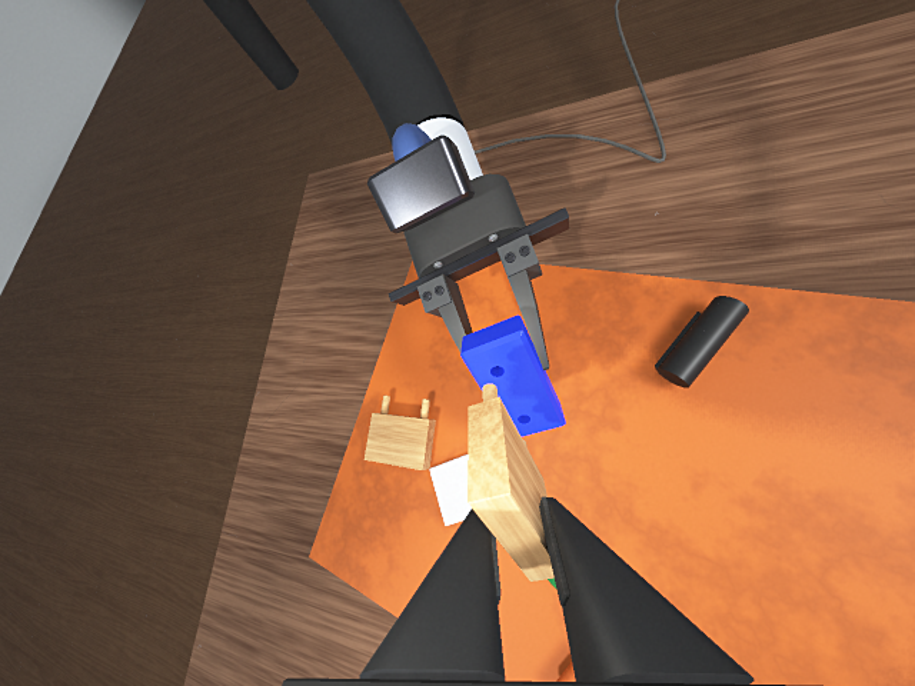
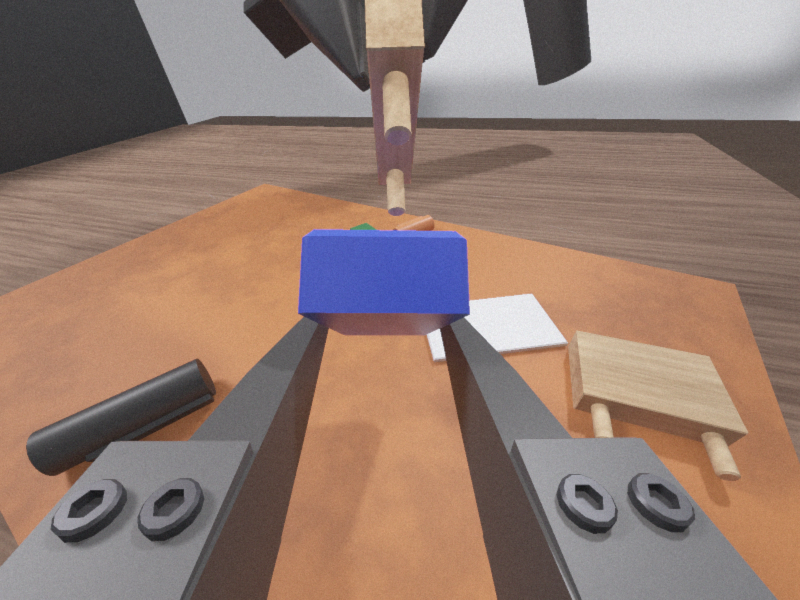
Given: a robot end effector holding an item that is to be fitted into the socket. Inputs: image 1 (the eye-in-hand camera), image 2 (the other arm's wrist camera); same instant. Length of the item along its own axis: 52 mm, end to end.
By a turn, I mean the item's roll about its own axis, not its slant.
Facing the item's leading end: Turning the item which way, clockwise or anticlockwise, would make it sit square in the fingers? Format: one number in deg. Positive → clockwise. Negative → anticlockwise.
-26
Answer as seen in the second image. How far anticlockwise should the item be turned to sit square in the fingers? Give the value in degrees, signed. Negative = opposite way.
+26
